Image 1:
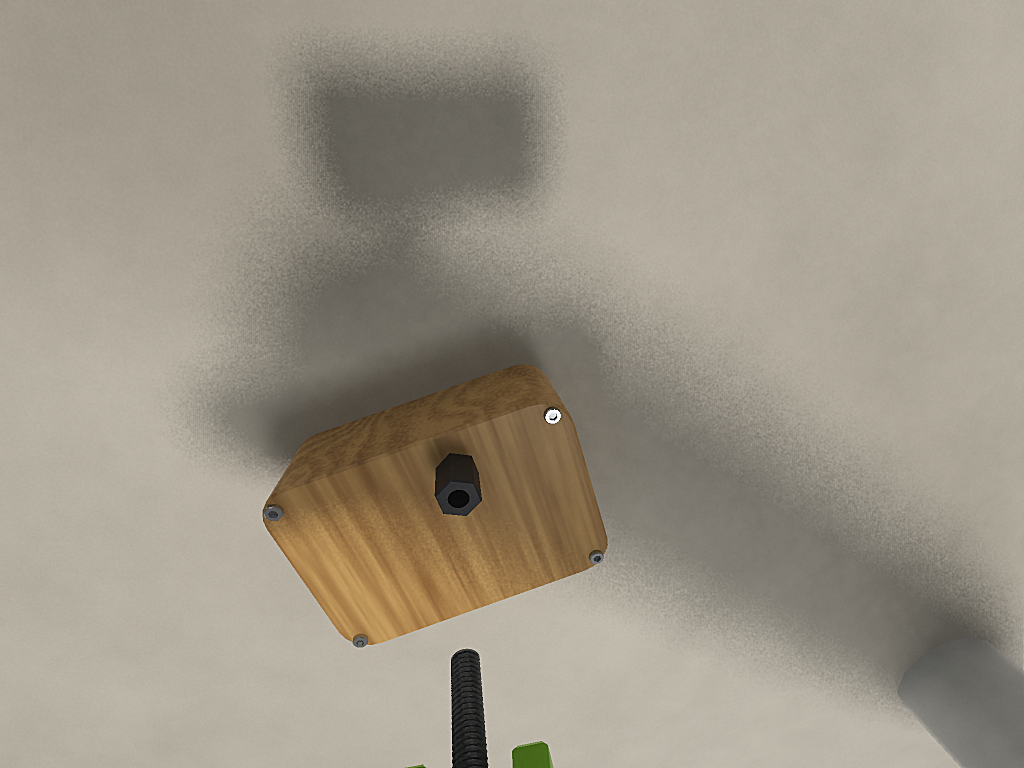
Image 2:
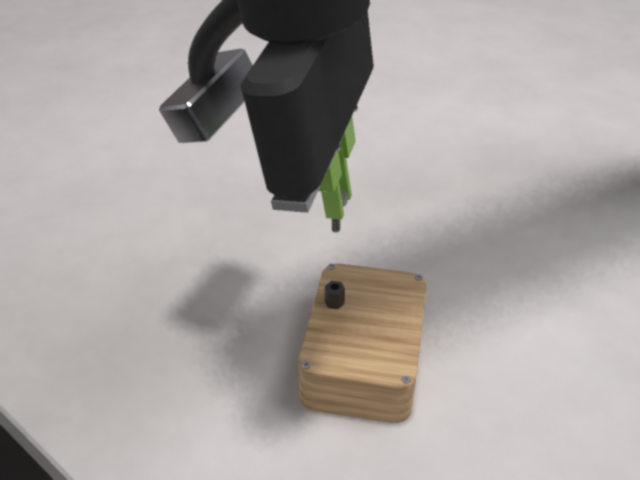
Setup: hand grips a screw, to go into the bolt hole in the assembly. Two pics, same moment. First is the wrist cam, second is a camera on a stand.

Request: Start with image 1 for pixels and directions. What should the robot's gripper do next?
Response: It's lined up and straight, so push it straight in.
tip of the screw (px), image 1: [465, 658]
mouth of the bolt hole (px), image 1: [458, 499]
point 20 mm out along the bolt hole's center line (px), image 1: [461, 554]
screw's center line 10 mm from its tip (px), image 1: [468, 722]
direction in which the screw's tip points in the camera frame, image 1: [-0.14, -0.36, 0.92]
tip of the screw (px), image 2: [335, 230]
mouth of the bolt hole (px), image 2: [334, 286]
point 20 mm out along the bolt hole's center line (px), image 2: [335, 262]
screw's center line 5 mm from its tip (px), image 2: [336, 223]
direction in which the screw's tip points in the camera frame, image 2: [0.00, 0.76, 0.65]
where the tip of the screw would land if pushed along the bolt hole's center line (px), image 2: [334, 286]
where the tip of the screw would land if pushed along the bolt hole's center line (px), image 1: [458, 498]
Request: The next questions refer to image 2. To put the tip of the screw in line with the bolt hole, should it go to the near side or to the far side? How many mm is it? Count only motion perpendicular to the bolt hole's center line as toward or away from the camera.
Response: 0.1 mm to the far side
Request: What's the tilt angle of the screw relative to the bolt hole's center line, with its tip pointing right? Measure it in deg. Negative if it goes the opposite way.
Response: 0
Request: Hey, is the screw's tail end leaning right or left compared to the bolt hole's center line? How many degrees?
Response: 0°
